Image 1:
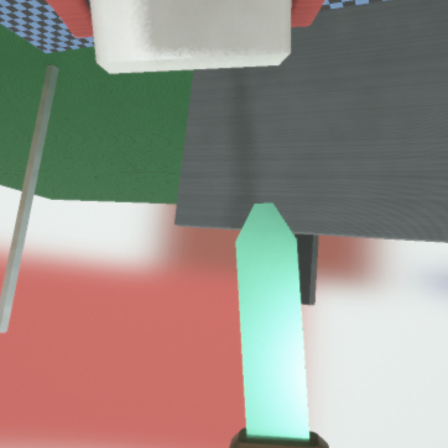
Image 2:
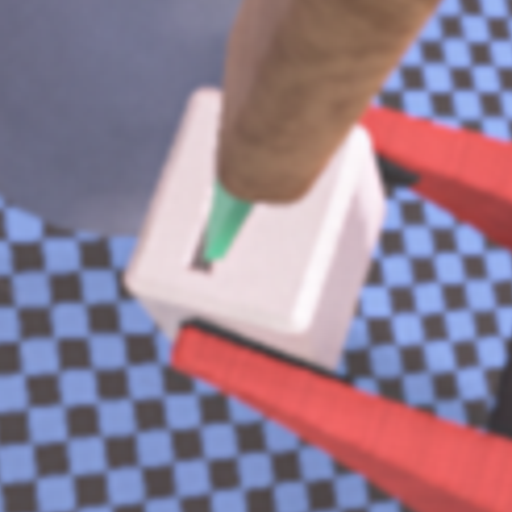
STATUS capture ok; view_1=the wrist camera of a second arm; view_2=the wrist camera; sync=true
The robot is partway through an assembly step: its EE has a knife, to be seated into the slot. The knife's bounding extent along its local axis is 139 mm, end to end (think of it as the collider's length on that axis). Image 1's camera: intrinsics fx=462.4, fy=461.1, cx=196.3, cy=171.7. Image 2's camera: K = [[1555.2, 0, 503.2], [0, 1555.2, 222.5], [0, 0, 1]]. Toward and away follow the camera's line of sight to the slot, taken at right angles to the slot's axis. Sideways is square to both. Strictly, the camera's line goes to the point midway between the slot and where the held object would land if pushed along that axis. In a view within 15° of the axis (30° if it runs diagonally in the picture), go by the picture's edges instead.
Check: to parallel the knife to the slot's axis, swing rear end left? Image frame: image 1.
yes
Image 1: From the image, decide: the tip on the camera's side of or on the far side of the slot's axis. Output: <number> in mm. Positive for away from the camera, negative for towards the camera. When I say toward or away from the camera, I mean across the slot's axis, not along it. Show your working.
Image 1: tip at [263, 203], slot at [217, 63]
Image 2: tip at [211, 226], slot at [212, 227]
Let g be the gap along the axis, d the offset away from image 1's camera, and s the offset to the right in image 1
s ≈ 9.3 mm
In image 1 it looks 30.0 mm out along the axis: 1.0 g - 0.05 d = 30.0
In image 2 it looks -0.1 mm across the axis (right is positive): -0.76 d - 0.65 s = -0.1
Solving: g = 29.6 mm, d = -7.8 mm
Answer: -7.8
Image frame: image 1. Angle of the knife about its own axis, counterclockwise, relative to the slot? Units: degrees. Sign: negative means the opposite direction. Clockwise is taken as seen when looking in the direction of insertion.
12
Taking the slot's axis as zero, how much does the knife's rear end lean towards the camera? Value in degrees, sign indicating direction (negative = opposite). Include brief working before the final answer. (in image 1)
Tip at [263, 203]
50 mm back along its center line: [278, 438]
If it were straight, that would be at [265, 393]
The difference has a component of 54.4 px towards the camera
At about 3.41 px/mm, that's 54.4 / 3.41 = 16.0 mm
Its rear end leans asin(16.0 / 50) = 19° that way, so its tip points away from the camera
Answer: 19
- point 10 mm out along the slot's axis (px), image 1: [219, 109]
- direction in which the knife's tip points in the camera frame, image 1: [-0.05, -1.00, 0.05]
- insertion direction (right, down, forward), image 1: [-0.05, -0.96, -0.28]
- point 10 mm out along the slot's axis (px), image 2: [200, 204]
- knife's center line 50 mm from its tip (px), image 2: [269, 113]
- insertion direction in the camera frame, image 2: [0.01, 0.34, 0.94]
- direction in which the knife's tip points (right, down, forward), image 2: [-0.29, 0.24, 0.93]
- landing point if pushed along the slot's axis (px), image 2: [248, 292]
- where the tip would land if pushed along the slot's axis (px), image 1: [262, 63]
